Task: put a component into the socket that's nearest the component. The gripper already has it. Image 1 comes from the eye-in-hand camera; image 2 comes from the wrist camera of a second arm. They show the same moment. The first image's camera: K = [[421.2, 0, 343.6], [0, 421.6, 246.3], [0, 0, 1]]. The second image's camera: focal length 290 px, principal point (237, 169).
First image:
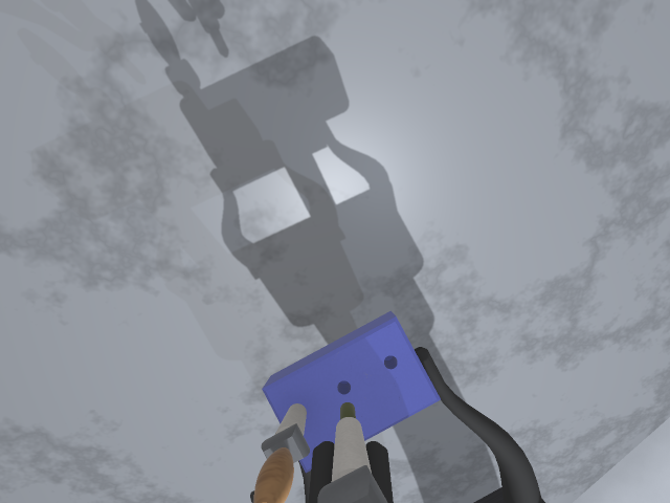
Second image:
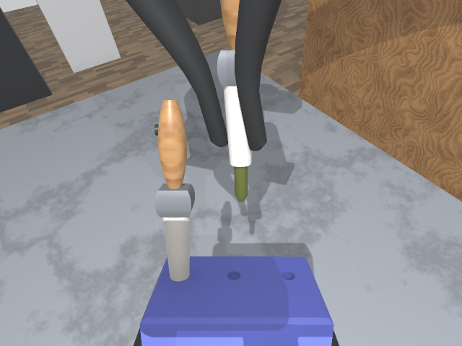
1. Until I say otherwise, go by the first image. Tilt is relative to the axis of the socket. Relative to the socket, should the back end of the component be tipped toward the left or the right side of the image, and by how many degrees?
Toward the left side, 2 degrees

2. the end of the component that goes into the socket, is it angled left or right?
left

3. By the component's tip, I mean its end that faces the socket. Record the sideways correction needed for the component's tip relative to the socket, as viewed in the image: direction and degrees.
Right, 2°

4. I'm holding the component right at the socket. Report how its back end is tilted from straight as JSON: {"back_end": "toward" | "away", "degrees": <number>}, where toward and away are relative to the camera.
{"back_end": "away", "degrees": 7}

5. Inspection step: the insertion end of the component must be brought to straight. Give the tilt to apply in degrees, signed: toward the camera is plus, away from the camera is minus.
-7°

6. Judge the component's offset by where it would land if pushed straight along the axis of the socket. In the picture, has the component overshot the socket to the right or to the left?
It has overshot to the right.

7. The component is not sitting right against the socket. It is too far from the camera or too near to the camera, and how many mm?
Too near to the camera, by 3 mm.

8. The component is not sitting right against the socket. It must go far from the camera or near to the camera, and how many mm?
Far from the camera, by 3 mm.

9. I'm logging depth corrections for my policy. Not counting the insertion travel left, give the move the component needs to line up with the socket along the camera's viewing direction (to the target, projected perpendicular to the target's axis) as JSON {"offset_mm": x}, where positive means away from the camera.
{"offset_mm": 3}
